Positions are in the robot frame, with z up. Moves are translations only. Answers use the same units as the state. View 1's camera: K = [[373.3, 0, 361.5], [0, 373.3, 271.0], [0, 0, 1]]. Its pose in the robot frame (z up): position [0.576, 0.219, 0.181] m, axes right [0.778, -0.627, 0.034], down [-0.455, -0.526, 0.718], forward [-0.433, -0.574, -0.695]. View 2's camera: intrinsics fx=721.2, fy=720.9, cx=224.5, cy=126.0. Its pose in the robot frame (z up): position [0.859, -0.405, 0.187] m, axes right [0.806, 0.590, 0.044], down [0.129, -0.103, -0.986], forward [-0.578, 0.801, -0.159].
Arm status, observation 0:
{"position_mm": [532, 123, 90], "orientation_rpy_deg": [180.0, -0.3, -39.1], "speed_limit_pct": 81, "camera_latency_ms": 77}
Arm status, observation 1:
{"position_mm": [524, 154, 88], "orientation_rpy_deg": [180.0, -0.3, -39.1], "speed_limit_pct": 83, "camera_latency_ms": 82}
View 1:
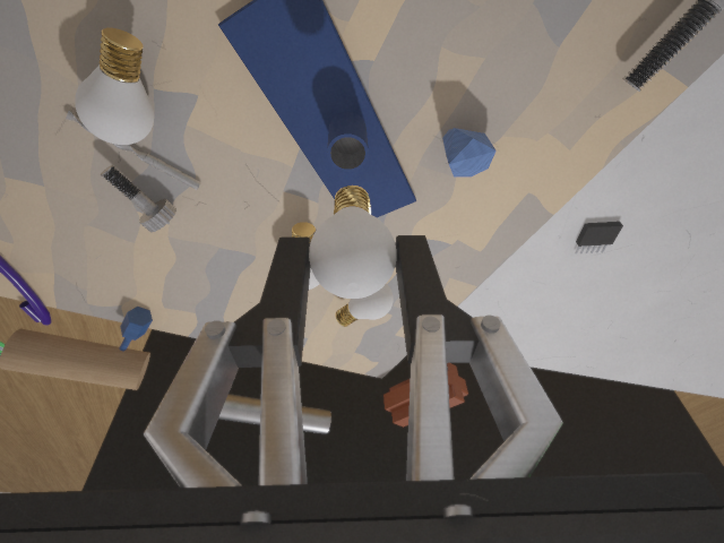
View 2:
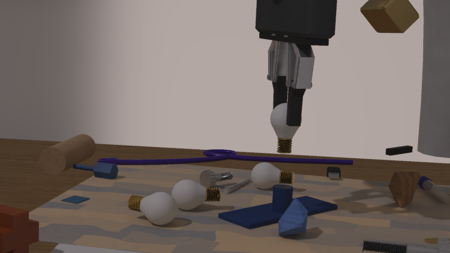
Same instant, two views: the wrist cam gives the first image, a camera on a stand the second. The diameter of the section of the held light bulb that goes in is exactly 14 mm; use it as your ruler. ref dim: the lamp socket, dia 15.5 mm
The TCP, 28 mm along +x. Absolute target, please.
[552, 154, 88]

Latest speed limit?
83%
